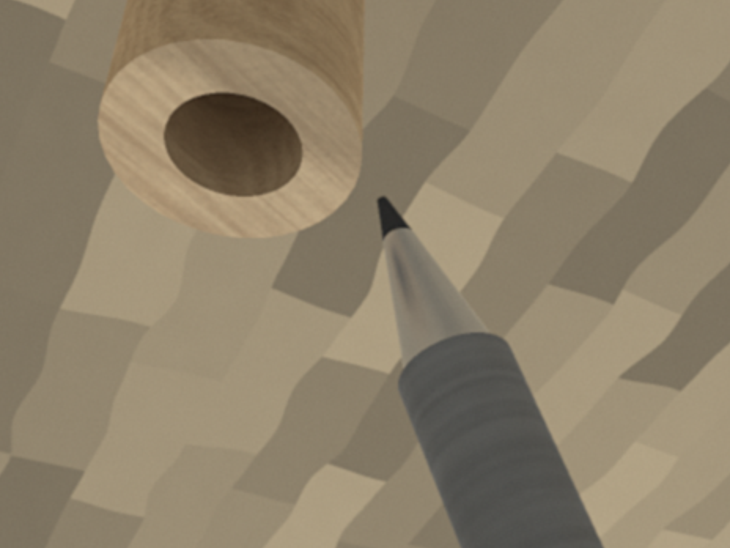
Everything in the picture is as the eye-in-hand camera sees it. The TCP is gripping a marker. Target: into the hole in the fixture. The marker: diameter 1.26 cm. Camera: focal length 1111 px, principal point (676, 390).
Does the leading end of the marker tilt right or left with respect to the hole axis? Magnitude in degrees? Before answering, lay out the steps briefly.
Leading end at (382, 200)
30 mm back along its center line: (469, 401)
If it were straight, that would be at (382, 398)
The difference has a component of 89.3 px right
At about 9.96 px/mm, that's 89.3 / 9.96 = 9.0 mm
Its rear end leans asin(9.0 / 30) = 17° that way, so its leading end points left
Answer: Left, 17°

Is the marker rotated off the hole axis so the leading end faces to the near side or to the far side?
Near side

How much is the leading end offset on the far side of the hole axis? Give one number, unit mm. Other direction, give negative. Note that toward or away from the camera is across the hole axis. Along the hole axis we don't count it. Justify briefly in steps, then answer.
Leading end at (382, 200), hole at (234, 146)
Gap along the axis ≈ 0.3 mm
Pushed straight in, it lands at (382, 198)
Its miss has a component of 34.0 px to the far side
Scale that way ≈ 6.9 px/mm
Offset = 34.0 / 6.9 = 4.9 mm
Answer: +4.9
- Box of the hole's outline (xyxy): [164, 92, 302, 196]
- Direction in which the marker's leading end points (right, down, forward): [-0.42, -0.78, 0.46]
